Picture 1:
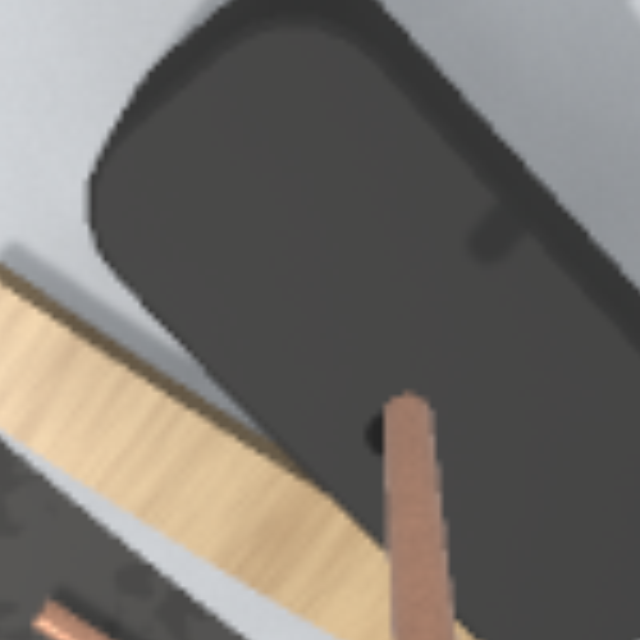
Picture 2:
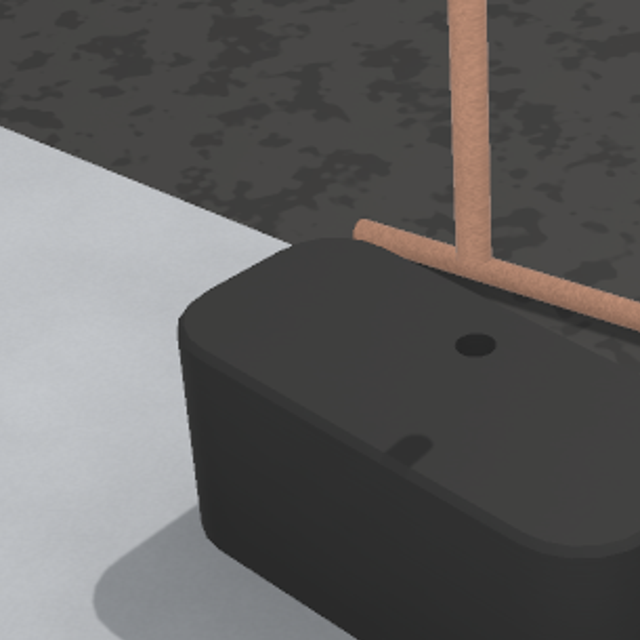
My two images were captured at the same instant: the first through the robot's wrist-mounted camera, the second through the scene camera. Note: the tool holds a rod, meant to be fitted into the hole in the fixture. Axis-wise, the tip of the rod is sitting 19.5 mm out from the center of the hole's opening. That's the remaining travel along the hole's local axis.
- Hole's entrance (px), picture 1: [392, 434]
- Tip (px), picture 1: [406, 416]
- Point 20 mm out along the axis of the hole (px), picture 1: [397, 524]
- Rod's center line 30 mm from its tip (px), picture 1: [419, 580]
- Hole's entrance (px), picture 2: [475, 345]
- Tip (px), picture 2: [473, 256]
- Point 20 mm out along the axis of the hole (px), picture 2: [471, 207]
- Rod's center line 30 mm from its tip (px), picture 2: [467, 19]
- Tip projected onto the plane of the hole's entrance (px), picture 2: [477, 392]
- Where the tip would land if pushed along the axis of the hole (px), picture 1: [400, 338]
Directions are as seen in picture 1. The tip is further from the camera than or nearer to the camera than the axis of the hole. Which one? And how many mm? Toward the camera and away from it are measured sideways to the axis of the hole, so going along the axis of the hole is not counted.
Nearer, 10 mm
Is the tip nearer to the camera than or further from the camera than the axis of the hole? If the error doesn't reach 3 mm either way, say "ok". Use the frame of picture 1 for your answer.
Nearer
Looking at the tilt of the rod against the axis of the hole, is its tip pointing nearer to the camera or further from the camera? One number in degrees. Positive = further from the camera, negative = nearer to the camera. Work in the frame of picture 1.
0.0
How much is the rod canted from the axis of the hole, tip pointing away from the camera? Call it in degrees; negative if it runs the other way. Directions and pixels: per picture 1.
0.0
